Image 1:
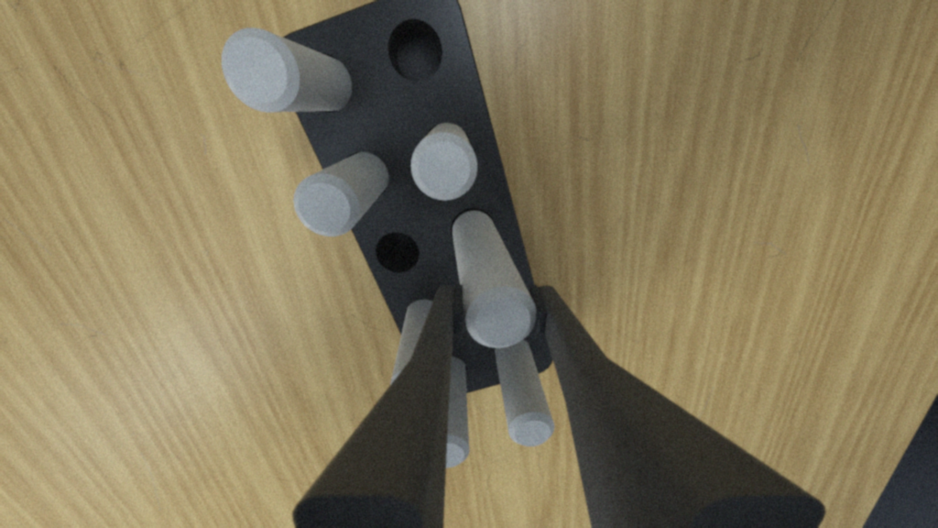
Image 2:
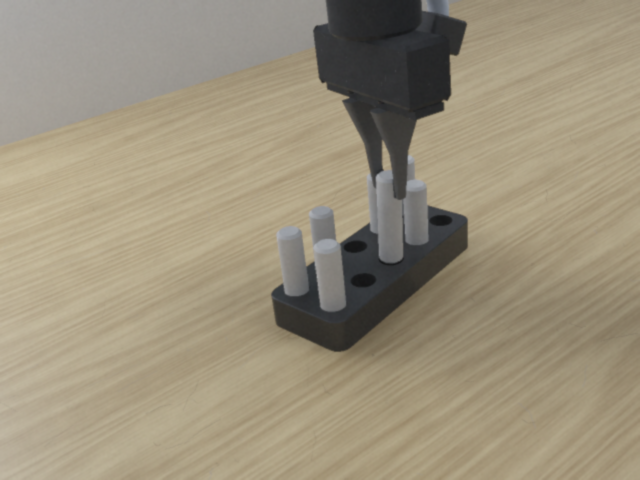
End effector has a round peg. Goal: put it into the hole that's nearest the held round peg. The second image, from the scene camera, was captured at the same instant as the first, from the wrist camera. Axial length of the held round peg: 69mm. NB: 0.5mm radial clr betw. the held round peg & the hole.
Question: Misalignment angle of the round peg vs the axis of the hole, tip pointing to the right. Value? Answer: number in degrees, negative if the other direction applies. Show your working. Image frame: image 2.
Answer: Tip at (391,258)
50 mm back along its center line: (389,198)
If it were straight, that would be at (387,197)
The difference has a component of 1.9 px to the right
At about 1.44 px/mm, that's 1.9 / 1.44 = 1.3 mm
Its back end leans asin(1.3 / 50) = 1° that way, so its tip points to the left
Final answer: -1

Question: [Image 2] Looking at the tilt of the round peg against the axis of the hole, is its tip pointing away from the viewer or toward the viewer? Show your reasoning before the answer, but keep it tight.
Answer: Tip at (391,258)
50 mm back along its center line: (389,198)
If it were straight, that would be at (387,197)
The difference has a component of 1.4 px toward the viewer
At about 0.66 px/mm, that's 1.4 / 0.66 = 2.1 mm
Its back end leans asin(2.1 / 50) = 2° that way, so its tip points away from the viewer
Final answer: Away
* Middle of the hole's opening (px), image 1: (472,229)
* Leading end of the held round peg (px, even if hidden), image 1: (473,229)
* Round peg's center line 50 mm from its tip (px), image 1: (490,285)
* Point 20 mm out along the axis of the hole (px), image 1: (475,246)
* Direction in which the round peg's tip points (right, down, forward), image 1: [-0.09, -0.41, 0.91]
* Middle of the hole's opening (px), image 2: (391,258)
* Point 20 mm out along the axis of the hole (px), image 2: (389,235)
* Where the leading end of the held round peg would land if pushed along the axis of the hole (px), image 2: (391,258)
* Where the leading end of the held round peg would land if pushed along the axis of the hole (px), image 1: (472,229)
